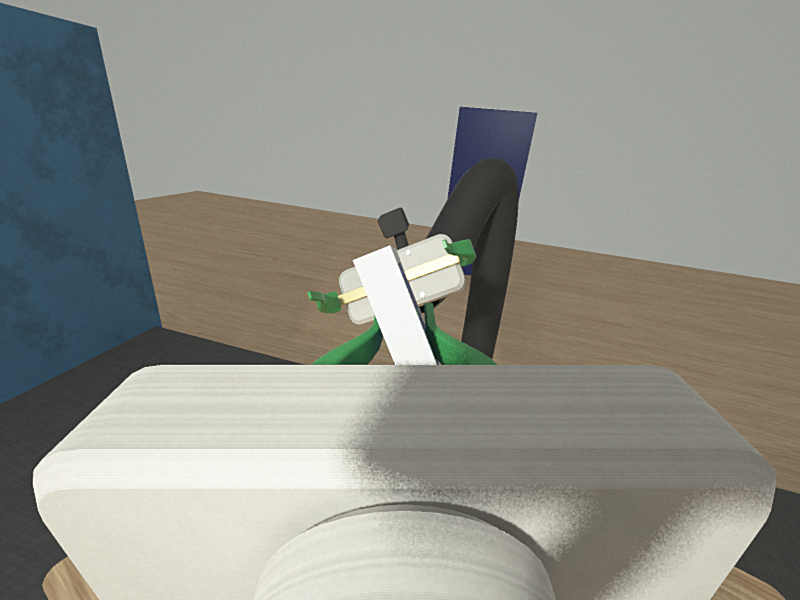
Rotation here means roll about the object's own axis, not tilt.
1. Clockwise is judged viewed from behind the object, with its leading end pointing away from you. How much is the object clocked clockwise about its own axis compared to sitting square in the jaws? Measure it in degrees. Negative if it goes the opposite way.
-21
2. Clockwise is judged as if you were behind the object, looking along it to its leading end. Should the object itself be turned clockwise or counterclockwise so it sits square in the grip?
Clockwise
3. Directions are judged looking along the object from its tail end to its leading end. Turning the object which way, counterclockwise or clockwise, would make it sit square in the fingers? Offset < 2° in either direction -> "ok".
Clockwise
